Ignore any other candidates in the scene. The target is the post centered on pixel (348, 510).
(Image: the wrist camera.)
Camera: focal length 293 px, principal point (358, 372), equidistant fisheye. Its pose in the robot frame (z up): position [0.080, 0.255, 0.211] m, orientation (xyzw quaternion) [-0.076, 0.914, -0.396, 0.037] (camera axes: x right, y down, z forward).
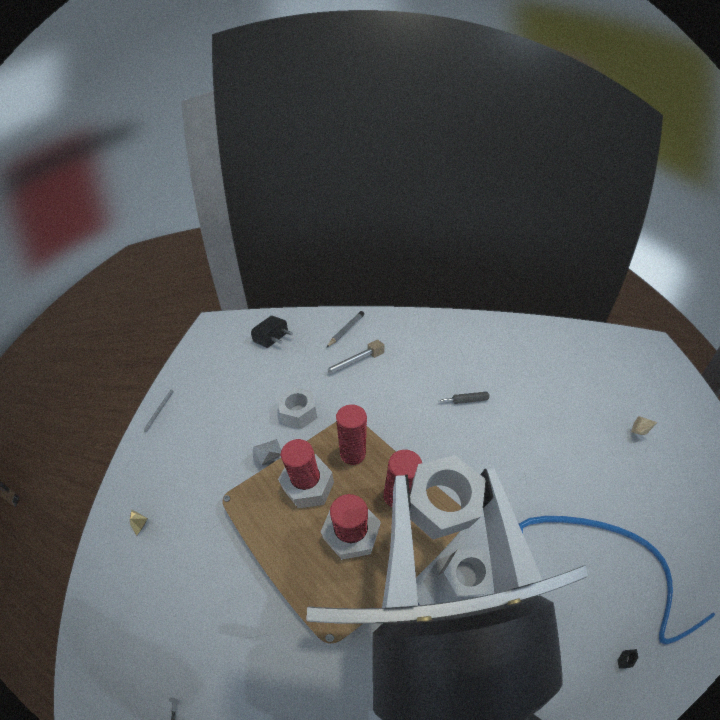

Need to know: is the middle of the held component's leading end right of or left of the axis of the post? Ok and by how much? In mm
right, 43.0 mm

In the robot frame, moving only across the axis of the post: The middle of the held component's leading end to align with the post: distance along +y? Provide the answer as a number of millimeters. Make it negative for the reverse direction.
4.2

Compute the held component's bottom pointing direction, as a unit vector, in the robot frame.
[0.00, 0.00, -1.00]

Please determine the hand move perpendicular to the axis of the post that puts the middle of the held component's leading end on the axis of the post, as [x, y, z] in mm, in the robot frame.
[44.0, 4.2, 0.0]

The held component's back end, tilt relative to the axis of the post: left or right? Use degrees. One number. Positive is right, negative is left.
0
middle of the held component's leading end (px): (440, 504)
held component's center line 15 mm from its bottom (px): (448, 491)
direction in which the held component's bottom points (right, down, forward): [0.01, 0.73, 0.68]
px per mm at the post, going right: 1.9
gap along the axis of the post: 12.7 mm
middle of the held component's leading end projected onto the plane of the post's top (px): (434, 513)
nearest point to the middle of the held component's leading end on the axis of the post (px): (347, 501)
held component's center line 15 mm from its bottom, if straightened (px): (448, 491)
